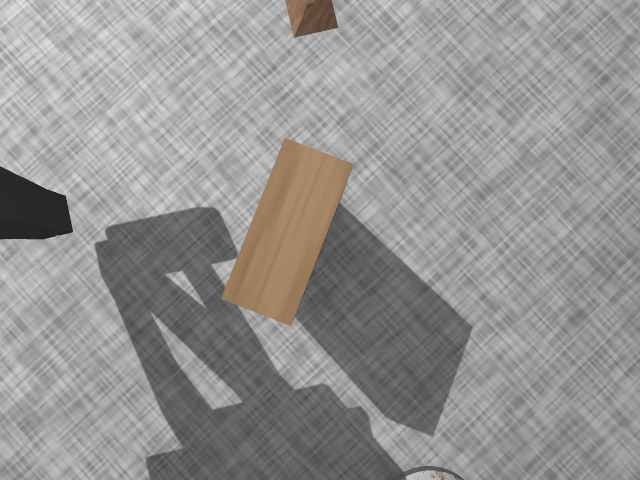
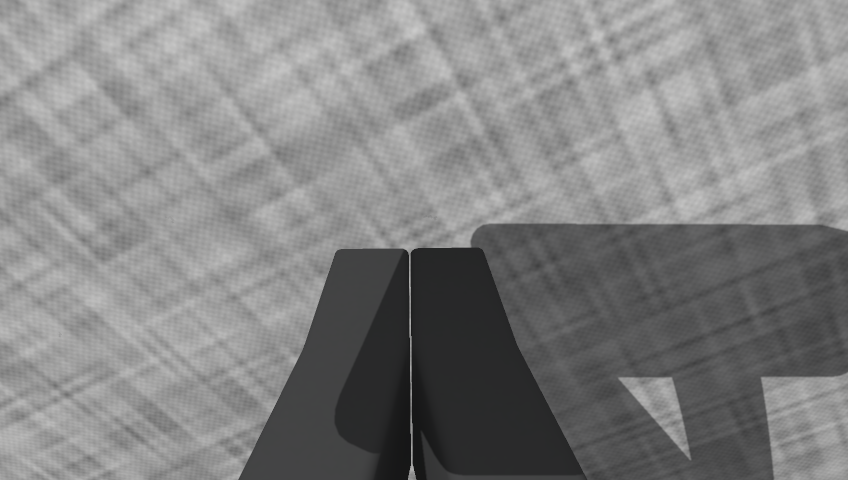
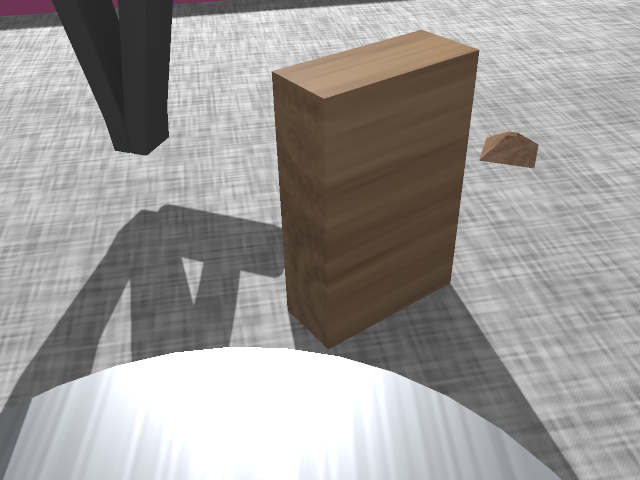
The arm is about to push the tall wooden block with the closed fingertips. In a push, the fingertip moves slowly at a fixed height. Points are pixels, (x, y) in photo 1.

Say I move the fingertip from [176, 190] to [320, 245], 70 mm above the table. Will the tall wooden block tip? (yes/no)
yes
